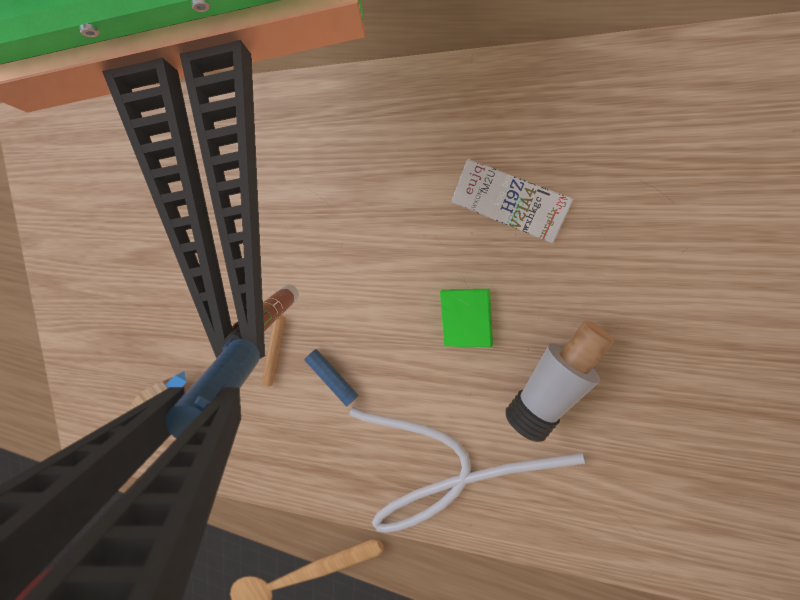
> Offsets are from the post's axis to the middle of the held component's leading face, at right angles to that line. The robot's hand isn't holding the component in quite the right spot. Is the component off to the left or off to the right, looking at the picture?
It's off to the right.
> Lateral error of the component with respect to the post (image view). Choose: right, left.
Right
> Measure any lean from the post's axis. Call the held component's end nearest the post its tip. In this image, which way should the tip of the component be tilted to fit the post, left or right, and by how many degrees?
Left, 2 degrees
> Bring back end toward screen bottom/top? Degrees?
Toward screen top, 8°
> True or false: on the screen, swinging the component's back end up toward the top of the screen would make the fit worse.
False
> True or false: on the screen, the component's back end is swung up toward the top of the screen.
False
